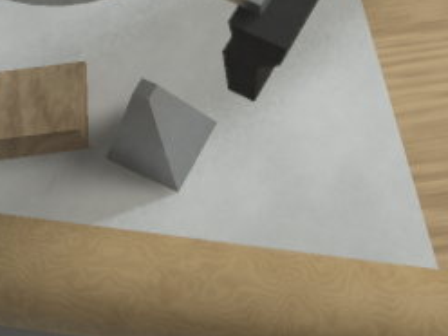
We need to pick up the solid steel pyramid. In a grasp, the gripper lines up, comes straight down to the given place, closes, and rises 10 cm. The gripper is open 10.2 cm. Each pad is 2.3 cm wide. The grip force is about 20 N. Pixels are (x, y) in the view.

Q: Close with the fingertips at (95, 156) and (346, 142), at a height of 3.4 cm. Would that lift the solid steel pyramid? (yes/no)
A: no
